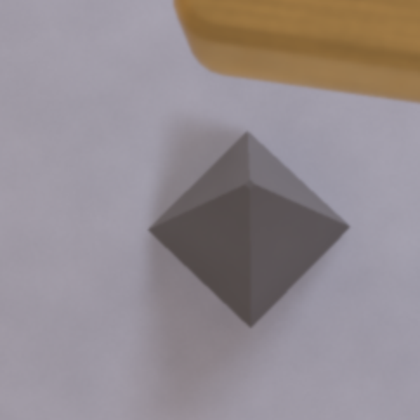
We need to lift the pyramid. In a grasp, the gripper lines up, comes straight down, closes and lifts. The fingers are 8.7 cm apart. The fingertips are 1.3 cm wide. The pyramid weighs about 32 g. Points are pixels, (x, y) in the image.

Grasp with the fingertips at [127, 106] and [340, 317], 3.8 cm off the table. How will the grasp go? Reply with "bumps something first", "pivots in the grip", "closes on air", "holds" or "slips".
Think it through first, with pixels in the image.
Way in: clear.
The fingers overlap it by 1.3 cm from their tips.
Width at the pads: 1.1 cm
Once gripped, the pads press on it about 25° from head-on.
Weight: about 32 g
Center of mass: [249, 217], 0.3 cm horizontally from the middle of where it's gripped
The pads can hold that.
Answer: holds
